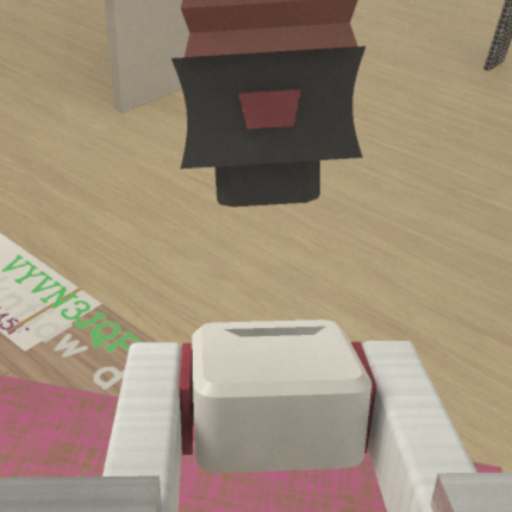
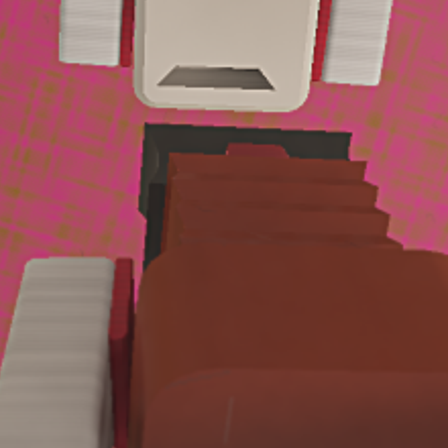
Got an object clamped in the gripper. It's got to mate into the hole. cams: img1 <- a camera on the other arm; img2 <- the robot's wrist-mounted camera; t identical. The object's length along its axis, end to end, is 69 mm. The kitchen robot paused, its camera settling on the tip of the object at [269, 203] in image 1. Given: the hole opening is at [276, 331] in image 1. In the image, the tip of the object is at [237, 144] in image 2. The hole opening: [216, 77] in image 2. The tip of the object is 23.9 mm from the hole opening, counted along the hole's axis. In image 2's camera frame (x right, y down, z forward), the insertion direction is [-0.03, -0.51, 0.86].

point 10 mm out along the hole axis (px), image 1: [277, 280]
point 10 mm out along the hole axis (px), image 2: [219, 103]
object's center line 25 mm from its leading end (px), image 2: [259, 241]
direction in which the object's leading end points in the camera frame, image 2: [-0.07, -0.53, 0.84]
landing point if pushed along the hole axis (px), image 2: [228, 77]
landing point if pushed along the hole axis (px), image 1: [266, 332]
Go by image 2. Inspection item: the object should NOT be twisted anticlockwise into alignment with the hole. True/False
False
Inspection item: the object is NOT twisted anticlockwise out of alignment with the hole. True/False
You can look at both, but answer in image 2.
True
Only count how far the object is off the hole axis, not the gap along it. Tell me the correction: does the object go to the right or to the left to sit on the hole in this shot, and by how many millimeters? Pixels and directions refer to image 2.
To the left, 1.8 millimeters
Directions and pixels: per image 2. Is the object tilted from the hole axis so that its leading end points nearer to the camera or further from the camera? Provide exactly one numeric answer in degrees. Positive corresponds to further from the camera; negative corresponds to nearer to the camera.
-2
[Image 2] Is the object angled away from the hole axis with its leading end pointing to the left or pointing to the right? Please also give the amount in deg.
3° left
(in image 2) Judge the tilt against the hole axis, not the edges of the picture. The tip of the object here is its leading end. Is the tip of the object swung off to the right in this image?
No.
